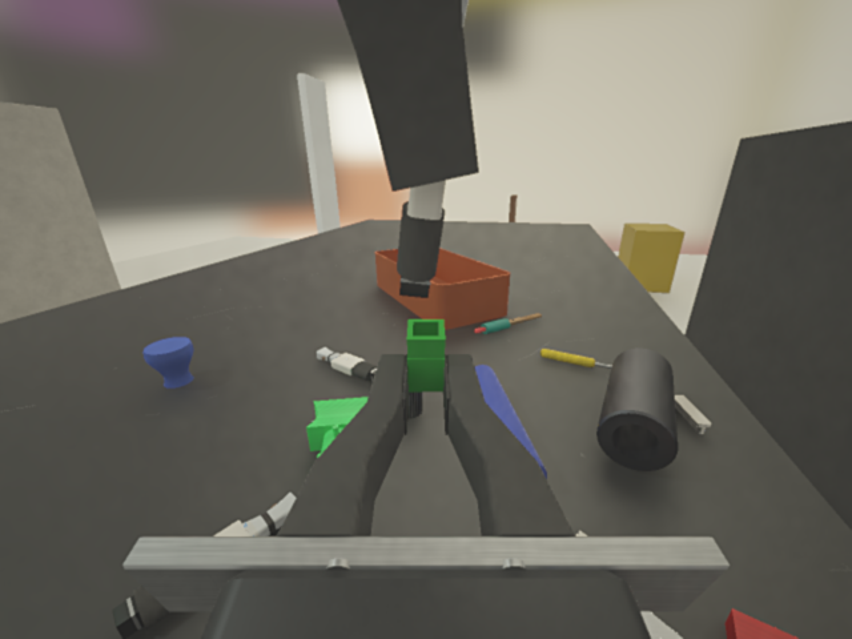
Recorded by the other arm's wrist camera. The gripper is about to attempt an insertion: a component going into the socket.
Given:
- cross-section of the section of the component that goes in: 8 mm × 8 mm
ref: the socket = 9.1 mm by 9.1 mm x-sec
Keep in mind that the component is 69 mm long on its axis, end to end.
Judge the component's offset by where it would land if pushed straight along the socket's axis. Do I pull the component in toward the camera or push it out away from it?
Push it out away from the camera, 13 mm.

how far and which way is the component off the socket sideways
4 mm left

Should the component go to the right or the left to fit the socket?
It should go to the right.

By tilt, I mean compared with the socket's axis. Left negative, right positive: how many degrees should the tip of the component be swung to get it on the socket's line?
7°

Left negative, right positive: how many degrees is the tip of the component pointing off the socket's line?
-7°
